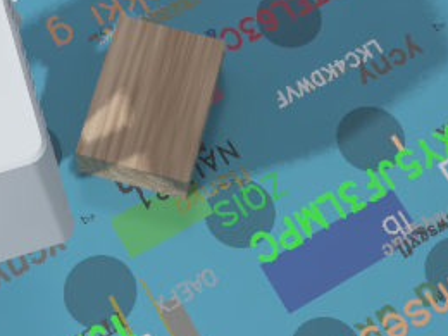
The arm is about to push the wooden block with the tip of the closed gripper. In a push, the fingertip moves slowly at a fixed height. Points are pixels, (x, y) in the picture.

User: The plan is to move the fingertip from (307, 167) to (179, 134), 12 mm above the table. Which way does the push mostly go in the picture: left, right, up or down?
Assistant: left

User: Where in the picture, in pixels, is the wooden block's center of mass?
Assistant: (152, 106)

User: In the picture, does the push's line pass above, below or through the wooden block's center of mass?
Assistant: Below it

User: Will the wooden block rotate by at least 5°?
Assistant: Yes
